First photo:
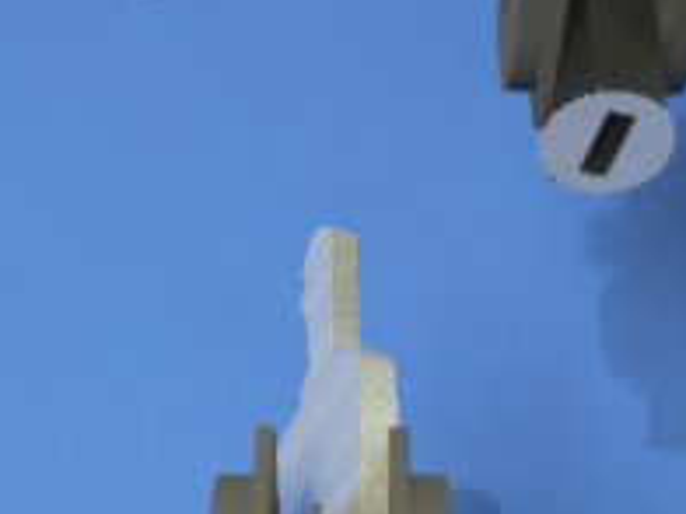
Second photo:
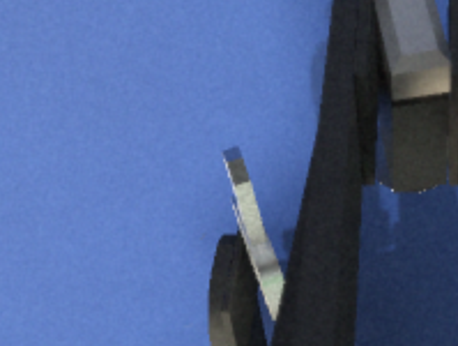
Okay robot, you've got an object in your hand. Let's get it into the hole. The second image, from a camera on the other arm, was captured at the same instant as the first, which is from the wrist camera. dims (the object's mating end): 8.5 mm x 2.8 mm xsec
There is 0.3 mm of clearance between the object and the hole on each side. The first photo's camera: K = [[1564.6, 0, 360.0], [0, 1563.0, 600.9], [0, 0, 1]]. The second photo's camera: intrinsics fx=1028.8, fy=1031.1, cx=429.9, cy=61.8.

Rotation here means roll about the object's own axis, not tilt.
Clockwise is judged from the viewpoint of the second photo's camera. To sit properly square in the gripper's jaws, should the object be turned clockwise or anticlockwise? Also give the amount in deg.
Clockwise, 25°
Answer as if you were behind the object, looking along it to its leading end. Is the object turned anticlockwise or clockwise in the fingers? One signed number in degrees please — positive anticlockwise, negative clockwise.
-25
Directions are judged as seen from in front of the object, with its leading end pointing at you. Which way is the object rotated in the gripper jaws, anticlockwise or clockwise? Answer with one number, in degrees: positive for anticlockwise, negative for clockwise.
+25
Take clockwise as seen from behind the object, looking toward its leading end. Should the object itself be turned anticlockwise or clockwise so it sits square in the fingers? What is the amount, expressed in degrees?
Anticlockwise, 25°
